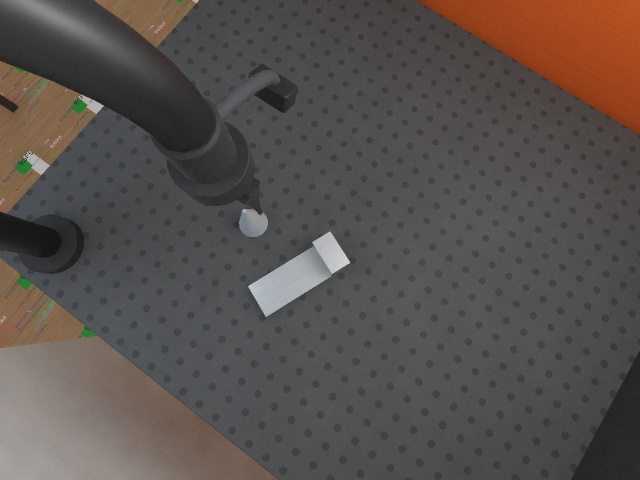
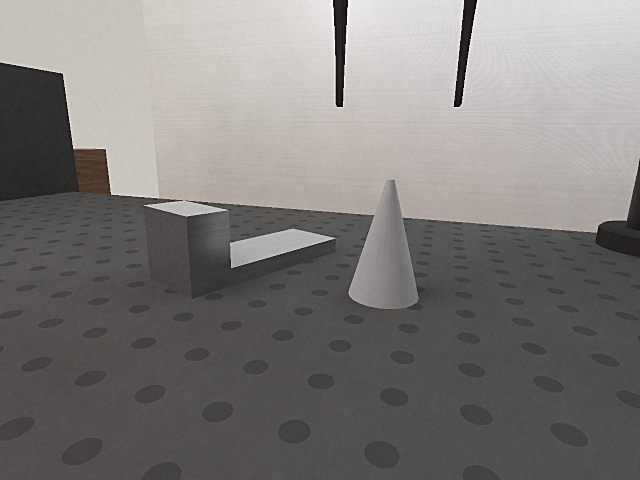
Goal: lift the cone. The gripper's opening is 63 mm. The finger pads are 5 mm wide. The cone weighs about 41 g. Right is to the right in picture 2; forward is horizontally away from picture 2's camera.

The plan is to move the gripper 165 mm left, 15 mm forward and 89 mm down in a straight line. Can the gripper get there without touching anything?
No
